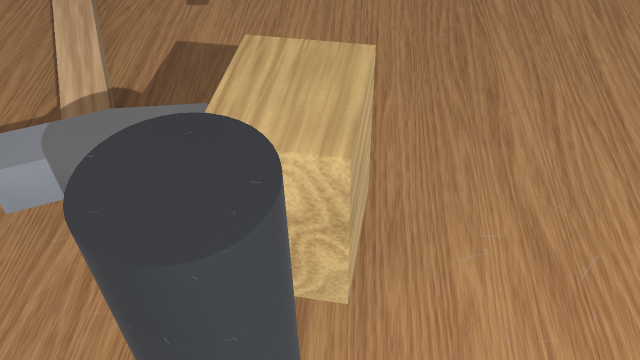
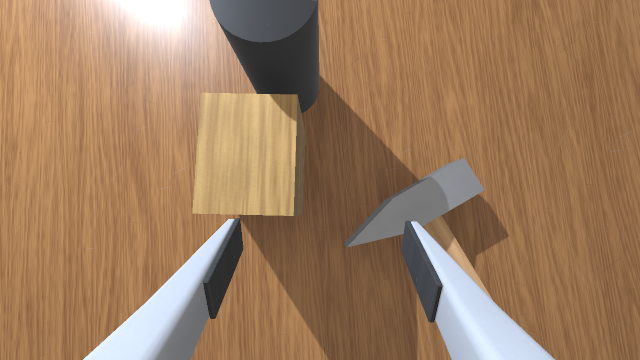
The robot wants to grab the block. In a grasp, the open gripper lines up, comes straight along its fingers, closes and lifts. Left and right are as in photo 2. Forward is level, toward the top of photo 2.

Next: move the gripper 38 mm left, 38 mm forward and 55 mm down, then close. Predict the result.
It's held firmly, and lifts cleanly.

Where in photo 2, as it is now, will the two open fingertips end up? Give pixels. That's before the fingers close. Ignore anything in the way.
(206, 165) and (315, 166)
